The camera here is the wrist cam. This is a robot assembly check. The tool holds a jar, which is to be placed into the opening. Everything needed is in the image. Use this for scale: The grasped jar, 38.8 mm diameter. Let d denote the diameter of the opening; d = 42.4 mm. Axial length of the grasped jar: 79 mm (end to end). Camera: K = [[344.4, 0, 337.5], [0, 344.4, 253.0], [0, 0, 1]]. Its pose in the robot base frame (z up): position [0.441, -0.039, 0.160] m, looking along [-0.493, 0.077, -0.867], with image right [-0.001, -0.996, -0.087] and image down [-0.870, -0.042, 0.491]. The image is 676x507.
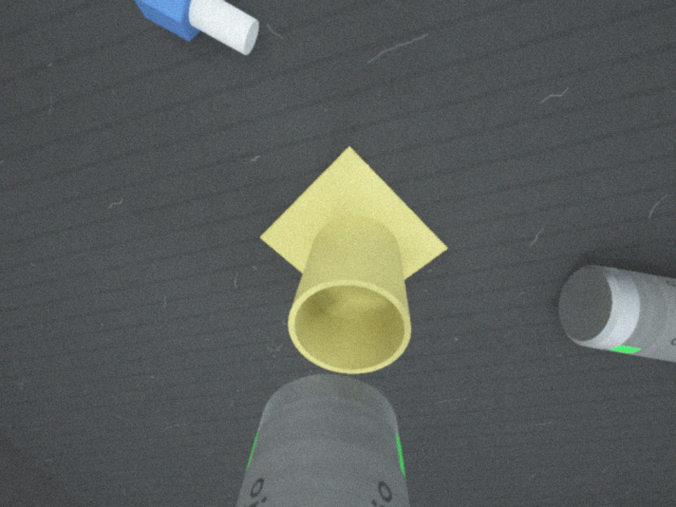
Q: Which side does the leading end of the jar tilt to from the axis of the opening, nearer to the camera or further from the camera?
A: Further
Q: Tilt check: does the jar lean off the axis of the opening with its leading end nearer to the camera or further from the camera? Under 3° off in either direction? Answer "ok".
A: Further
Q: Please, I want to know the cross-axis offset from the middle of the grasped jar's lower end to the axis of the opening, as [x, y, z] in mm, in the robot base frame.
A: [1.6, -3.3, 0.0]
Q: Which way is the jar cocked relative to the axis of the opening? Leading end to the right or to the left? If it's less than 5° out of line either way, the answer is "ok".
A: ok
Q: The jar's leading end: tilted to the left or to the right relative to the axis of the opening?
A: Left
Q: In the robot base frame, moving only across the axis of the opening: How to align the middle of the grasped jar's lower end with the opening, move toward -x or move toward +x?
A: +x
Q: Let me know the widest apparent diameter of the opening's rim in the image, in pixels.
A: 110
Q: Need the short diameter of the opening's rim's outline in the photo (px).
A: 84
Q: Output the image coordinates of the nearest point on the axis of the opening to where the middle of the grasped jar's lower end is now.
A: x=340, y=418
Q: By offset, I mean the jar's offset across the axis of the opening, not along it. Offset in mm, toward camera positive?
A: -1.8 mm
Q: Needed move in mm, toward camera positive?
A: 1.8 mm
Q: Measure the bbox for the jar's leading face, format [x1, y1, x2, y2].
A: [270, 375, 389, 462]
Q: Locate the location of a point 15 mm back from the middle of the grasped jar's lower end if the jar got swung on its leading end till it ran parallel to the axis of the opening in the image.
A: x=323, y=475
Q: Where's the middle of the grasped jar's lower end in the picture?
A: x=329, y=421
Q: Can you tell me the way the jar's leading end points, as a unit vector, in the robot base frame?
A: [-0.12, 0.05, -0.99]
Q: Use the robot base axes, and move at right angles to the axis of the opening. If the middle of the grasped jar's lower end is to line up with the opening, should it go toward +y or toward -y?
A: -y
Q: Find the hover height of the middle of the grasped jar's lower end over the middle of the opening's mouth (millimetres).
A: 37.3
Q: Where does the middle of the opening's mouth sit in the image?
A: x=348, y=330
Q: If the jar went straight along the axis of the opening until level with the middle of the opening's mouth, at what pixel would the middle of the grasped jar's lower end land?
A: x=340, y=333
